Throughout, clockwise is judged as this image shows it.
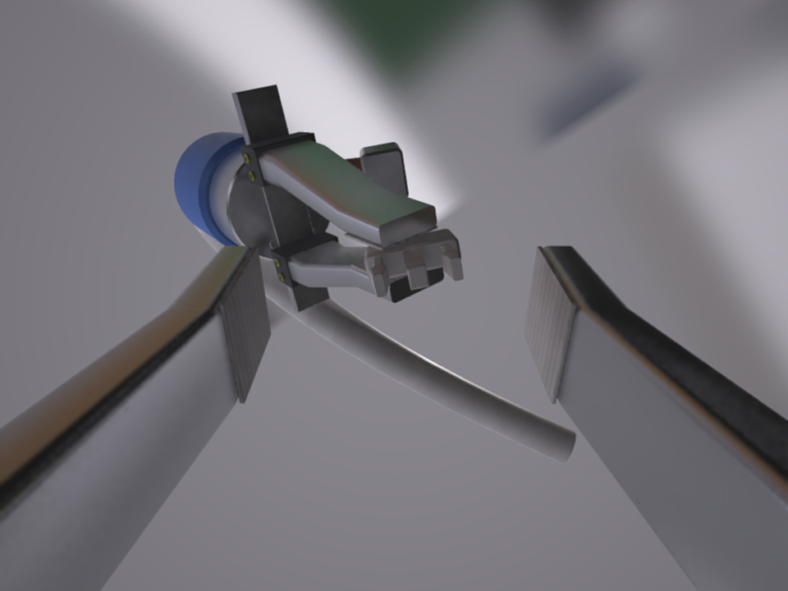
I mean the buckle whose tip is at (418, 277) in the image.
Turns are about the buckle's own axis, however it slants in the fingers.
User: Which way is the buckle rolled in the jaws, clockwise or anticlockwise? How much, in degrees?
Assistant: 2° anticlockwise

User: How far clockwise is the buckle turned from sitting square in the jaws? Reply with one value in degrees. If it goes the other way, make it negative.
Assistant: -2
